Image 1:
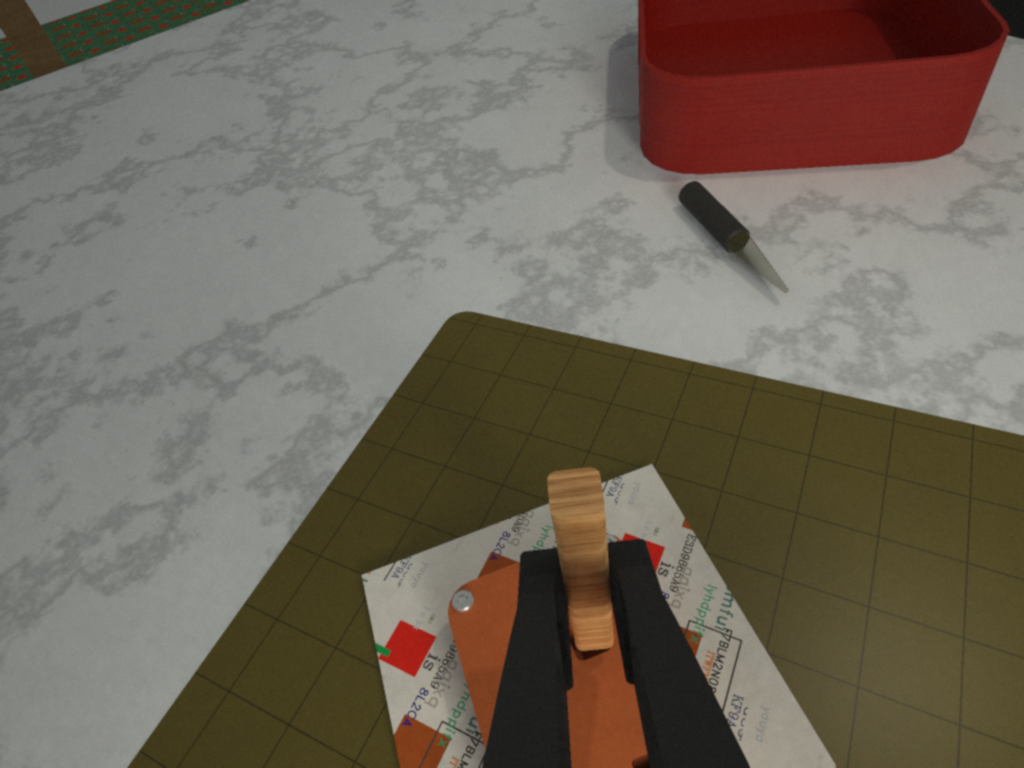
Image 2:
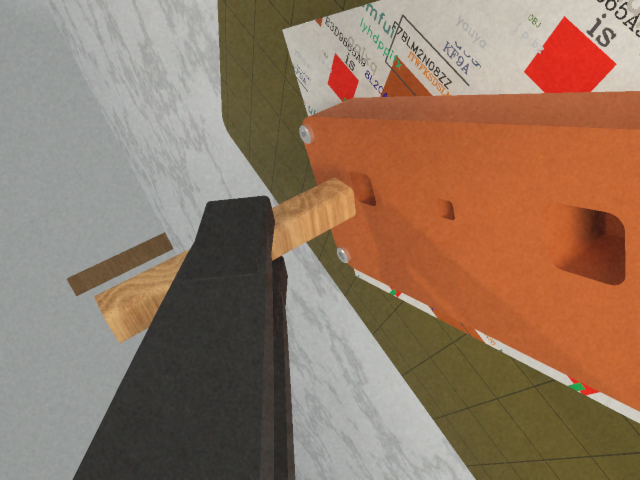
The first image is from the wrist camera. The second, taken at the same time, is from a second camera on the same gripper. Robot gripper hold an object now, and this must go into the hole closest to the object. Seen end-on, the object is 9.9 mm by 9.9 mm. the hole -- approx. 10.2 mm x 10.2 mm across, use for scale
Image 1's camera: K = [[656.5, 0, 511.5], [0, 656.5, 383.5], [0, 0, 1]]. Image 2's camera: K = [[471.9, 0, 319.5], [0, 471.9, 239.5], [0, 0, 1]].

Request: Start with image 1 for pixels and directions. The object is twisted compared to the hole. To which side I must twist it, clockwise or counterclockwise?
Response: Counterclockwise
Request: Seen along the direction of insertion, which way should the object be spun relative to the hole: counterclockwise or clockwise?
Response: It should be spun counterclockwise.
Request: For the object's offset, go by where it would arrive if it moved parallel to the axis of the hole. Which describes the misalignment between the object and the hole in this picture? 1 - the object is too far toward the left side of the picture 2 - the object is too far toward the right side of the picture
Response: 2
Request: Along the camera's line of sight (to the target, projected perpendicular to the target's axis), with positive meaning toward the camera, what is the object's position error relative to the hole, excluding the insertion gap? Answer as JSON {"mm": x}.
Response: {"mm": 1.0}
